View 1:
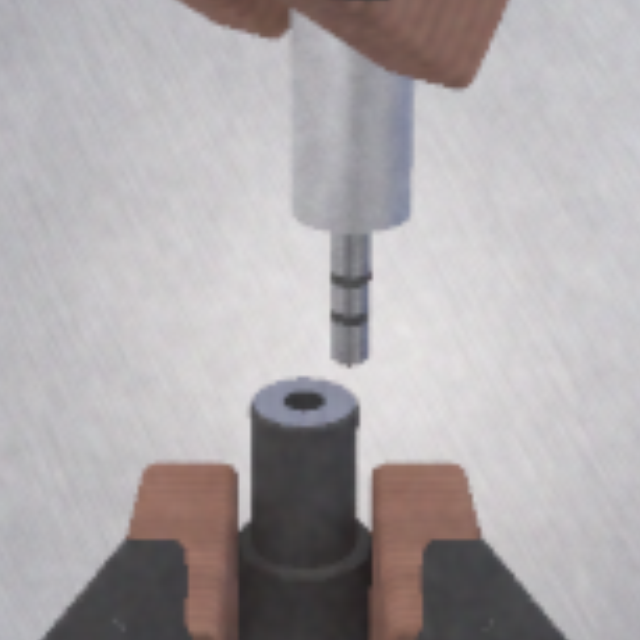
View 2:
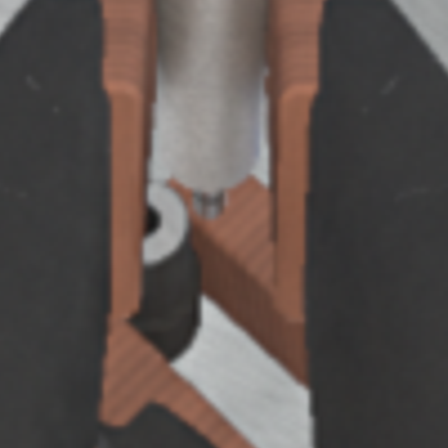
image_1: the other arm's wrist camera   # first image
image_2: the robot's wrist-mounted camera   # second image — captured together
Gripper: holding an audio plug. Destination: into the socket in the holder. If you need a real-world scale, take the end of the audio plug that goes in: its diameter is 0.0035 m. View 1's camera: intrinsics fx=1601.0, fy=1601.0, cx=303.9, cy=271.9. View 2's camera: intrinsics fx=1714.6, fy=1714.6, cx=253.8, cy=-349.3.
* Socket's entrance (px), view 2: x=143, y=220
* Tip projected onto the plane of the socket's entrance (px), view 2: x=208, y=235
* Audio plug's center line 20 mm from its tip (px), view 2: x=210, y=115
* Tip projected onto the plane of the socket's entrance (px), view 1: x=348, y=434
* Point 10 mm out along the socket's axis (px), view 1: x=304, y=303
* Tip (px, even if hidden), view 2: x=209, y=205
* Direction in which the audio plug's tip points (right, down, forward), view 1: [0.00, 0.92, 0.40]
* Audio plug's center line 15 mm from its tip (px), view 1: x=351, y=200

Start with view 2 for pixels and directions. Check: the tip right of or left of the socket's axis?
Right

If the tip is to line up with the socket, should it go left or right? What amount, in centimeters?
0.71 cm left
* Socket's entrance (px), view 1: x=304, y=401
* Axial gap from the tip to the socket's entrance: 0.73 cm

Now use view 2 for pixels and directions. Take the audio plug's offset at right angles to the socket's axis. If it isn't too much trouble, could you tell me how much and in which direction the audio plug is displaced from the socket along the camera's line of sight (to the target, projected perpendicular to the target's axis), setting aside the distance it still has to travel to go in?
1.8 mm toward the camera

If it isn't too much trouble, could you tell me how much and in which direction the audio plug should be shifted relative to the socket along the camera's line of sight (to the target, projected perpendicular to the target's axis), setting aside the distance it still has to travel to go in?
1.8 mm away from the camera
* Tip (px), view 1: x=349, y=360
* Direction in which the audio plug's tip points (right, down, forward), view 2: [-0.03, 0.68, 0.74]
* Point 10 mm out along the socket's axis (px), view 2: x=141, y=179

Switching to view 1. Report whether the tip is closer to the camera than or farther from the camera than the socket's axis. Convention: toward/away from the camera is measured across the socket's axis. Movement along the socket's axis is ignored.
Closer

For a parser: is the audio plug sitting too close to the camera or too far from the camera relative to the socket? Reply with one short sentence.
It is too close to the camera.
